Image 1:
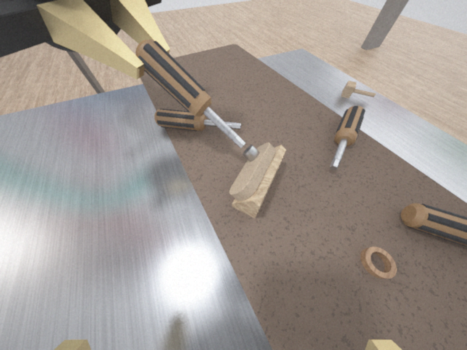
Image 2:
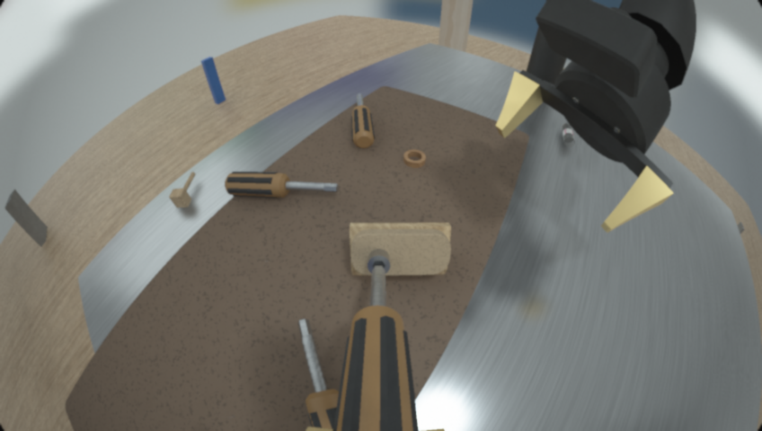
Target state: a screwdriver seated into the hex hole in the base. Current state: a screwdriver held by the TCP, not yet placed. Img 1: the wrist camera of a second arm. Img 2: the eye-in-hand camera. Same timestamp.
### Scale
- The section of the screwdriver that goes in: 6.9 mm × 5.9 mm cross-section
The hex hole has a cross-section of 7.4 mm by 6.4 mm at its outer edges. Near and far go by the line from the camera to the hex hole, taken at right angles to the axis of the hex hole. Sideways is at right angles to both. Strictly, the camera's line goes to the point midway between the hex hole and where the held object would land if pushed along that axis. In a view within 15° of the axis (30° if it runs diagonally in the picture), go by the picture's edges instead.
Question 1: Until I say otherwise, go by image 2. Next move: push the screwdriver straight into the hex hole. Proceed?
Yes. It's lined up and straight, so guide it straight in.
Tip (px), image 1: (242, 145)
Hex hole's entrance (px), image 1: (247, 149)
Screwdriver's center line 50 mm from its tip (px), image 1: (198, 103)
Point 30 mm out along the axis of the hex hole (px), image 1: (222, 125)
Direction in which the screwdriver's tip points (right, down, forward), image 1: [0.72, 0.64, 0.26]
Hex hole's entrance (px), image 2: (378, 265)
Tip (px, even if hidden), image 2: (378, 270)
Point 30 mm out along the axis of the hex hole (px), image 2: (378, 296)
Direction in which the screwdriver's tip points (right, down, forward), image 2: [0.00, -0.28, 0.96]
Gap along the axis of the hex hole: 5 mm
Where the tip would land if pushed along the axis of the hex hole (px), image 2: (378, 265)
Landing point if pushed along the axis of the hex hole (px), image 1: (247, 149)
